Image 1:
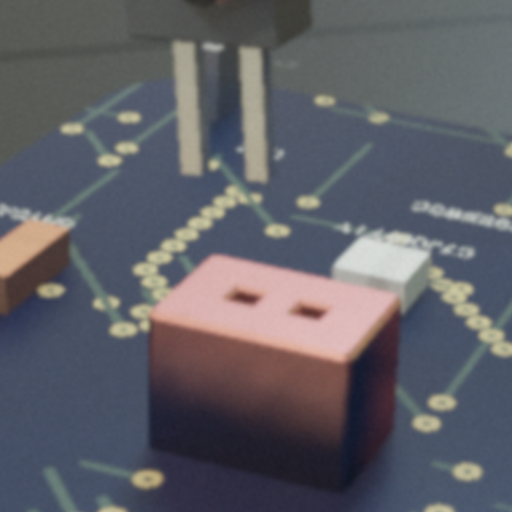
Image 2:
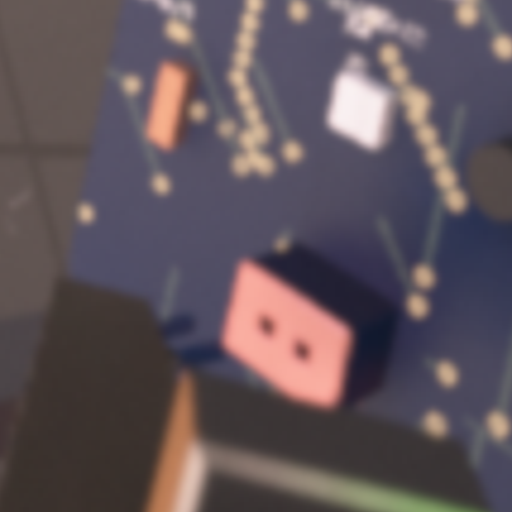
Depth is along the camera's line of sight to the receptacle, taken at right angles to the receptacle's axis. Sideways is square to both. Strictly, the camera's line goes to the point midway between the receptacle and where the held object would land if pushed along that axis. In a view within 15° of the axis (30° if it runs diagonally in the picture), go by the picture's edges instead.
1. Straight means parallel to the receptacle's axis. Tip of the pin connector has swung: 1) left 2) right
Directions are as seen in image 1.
2

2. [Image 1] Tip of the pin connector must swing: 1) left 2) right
1

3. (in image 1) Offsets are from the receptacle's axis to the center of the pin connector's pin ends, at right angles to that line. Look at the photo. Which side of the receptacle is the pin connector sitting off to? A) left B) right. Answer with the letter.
A

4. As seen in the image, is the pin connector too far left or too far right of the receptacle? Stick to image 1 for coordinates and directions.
Too far left

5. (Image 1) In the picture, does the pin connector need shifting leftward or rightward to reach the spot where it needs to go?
It needs shifting rightward.

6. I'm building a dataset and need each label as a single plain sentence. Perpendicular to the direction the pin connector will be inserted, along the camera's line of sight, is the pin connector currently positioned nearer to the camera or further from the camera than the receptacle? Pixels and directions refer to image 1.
It is positioned further from the camera.

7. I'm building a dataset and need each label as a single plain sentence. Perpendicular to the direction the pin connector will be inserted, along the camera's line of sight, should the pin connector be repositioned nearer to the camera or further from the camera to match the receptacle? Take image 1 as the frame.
It should be repositioned nearer to the camera.

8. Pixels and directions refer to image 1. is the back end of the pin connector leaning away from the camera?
yes

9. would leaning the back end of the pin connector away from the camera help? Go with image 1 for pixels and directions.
no
